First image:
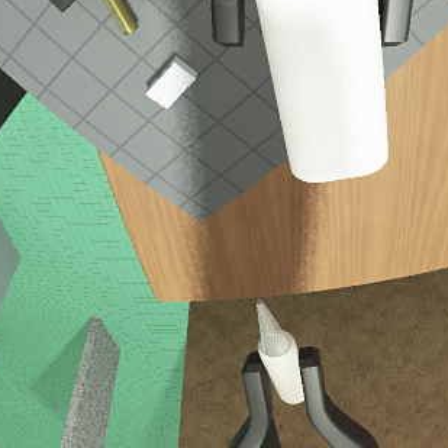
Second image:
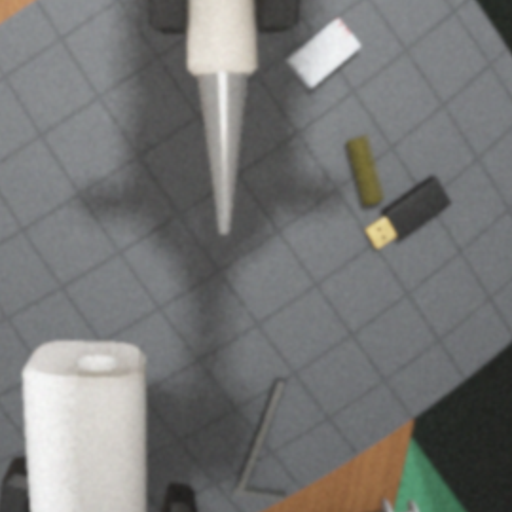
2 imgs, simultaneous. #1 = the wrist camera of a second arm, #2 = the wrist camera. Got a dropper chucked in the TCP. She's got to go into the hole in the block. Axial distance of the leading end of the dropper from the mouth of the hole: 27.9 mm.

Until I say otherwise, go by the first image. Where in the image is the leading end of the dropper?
(259, 301)

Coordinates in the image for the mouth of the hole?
(328, 157)

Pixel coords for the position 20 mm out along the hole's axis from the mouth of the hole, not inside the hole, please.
(336, 214)

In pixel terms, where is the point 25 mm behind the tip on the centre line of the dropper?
(276, 345)

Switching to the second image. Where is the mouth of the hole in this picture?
(97, 363)

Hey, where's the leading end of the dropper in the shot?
(224, 233)

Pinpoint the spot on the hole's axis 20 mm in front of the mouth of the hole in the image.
(95, 261)

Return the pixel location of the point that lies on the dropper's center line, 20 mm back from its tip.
(223, 102)

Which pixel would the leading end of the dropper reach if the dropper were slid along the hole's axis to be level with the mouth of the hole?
(223, 401)

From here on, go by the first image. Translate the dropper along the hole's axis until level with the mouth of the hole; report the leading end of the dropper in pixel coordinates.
(233, 231)

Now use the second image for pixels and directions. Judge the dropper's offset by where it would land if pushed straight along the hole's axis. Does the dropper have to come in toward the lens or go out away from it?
out

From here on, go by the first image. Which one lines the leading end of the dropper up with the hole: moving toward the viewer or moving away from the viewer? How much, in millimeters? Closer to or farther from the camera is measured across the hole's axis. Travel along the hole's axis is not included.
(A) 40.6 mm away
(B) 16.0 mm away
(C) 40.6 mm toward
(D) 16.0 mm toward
B
